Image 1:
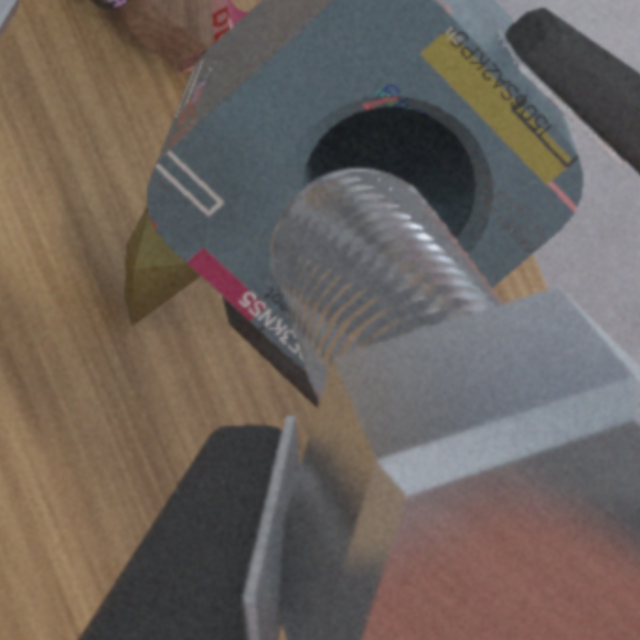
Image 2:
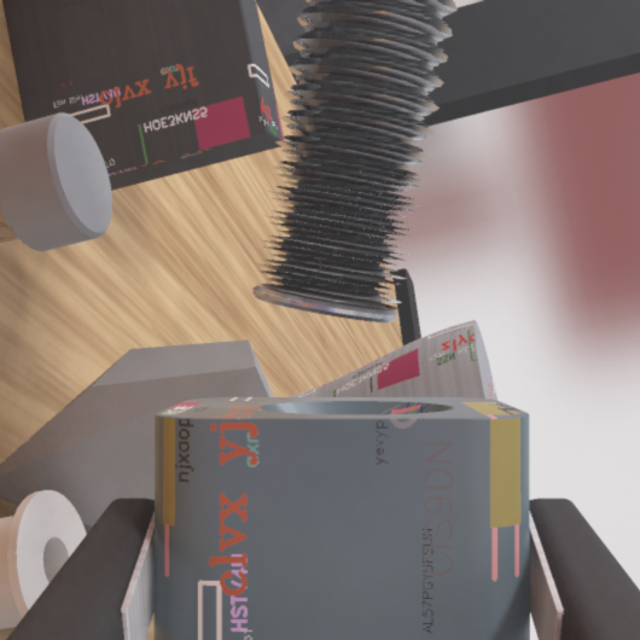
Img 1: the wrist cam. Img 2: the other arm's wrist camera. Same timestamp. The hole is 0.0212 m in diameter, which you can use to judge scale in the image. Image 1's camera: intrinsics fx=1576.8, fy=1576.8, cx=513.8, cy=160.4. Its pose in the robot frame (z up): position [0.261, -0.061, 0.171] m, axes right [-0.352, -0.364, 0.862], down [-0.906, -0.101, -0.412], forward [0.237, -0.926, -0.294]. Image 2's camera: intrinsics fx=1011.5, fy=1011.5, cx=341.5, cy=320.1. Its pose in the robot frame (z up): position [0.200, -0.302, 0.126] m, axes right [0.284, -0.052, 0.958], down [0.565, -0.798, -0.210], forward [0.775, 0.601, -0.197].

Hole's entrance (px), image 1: (389, 194)
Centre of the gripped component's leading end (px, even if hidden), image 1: (353, 247)
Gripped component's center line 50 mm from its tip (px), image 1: (459, 441)
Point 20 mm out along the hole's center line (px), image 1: (390, 259)
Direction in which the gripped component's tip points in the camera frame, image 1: [-0.27, -0.28, 0.92]
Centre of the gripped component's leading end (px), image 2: (324, 309)
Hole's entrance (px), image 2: (355, 407)
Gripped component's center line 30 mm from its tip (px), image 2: (365, 79)
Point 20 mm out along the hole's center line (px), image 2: (355, 252)
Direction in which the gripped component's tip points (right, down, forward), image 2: [-0.18, 0.98, 0.08]
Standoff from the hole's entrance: 12.7 mm
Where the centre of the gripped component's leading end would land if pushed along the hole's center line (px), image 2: (324, 406)
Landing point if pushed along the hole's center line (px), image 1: (355, 207)

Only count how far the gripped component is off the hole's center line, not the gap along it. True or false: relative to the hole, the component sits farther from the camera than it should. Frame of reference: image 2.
True

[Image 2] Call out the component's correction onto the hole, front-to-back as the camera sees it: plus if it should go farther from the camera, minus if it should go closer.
-1.7 mm

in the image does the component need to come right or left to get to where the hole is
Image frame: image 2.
right

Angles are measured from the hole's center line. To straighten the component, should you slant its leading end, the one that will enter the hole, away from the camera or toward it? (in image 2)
toward

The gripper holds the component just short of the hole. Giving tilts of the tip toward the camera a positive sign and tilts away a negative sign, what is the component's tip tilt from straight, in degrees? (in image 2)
-6°

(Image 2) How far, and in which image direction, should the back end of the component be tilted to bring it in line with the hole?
10° to the left

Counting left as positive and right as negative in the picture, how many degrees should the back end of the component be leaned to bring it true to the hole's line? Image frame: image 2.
10°

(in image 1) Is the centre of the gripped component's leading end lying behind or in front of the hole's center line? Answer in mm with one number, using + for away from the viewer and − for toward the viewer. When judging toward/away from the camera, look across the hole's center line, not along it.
1.7

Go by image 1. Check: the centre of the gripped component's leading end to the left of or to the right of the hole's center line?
Left
